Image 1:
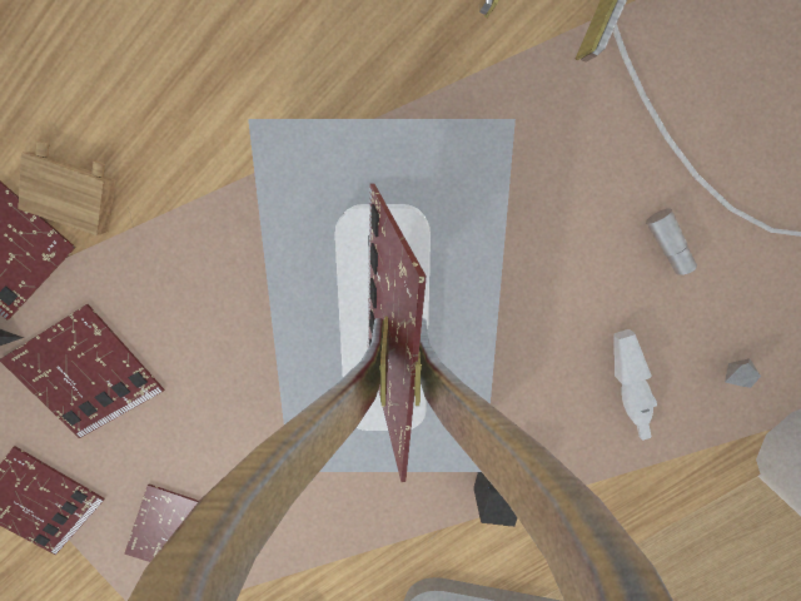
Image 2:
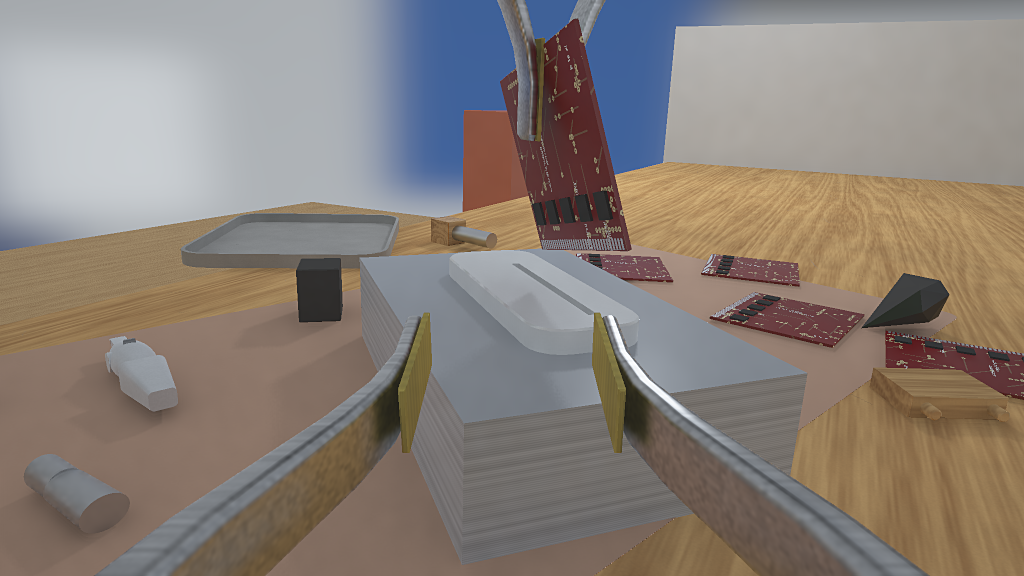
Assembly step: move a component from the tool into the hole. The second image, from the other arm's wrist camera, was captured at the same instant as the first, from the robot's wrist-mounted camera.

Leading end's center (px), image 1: (370, 274)
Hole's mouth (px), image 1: (373, 315)
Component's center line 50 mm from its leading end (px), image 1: (397, 355)
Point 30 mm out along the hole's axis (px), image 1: (369, 344)
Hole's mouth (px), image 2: (548, 285)
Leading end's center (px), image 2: (580, 249)
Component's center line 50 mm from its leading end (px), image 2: (545, 106)
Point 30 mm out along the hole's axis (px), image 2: (552, 209)
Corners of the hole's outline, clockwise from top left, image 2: (511, 263), (518, 263), (597, 314), (588, 315)
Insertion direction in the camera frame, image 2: [-0.03, 0.96, 0.27]
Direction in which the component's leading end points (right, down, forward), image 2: [0.25, 0.96, 0.14]
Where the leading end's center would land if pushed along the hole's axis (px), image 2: (576, 304)
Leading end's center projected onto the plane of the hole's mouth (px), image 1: (373, 261)
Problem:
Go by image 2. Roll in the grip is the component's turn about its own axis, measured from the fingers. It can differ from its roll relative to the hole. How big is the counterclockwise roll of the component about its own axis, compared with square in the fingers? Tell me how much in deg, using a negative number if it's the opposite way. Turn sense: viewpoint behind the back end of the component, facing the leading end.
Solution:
-3
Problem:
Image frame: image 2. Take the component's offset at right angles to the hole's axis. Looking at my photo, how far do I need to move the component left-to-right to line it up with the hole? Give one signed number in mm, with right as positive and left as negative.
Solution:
-10.7 mm
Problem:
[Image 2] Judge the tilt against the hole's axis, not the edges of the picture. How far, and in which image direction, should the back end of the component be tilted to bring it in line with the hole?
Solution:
17° to the right
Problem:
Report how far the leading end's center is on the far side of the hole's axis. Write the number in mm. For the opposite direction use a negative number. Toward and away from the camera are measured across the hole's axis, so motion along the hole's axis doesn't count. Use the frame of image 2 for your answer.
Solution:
-23.1
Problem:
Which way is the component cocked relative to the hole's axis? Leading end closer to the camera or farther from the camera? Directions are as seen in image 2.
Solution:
Closer
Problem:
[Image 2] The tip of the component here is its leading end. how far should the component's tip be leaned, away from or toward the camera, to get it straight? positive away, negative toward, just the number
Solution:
+6°
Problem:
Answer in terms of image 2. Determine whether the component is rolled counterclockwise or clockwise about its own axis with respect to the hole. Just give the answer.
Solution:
Clockwise
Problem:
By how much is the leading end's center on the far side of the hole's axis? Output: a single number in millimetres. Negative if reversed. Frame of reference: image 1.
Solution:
-25.0
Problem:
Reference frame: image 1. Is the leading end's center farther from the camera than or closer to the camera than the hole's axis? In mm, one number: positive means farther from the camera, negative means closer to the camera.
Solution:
-25.0
